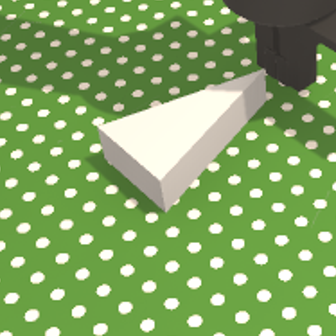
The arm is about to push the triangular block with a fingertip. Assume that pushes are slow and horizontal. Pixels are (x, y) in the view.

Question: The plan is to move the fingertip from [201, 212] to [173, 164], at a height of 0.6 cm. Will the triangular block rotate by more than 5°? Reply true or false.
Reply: true

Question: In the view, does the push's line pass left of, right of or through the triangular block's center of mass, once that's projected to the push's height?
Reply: Left of it

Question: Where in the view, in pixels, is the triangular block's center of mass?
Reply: [178, 139]

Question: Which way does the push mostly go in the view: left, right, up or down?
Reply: up
